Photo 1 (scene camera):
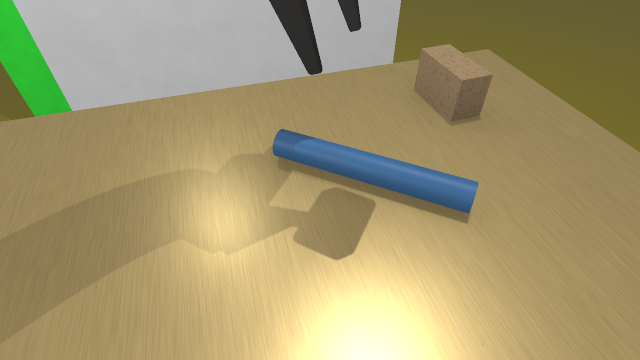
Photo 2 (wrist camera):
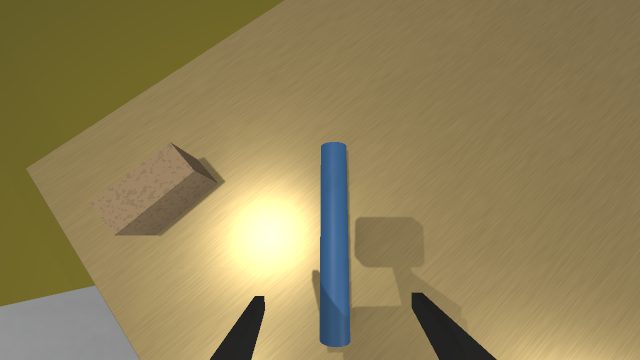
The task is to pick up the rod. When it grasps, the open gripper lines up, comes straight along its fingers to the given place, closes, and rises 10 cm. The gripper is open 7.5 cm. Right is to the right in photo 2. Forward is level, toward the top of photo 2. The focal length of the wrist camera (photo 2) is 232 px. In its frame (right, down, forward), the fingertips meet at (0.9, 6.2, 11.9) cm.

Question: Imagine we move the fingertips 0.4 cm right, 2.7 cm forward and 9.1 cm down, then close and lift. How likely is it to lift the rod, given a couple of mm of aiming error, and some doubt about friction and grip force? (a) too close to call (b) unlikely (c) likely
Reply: a
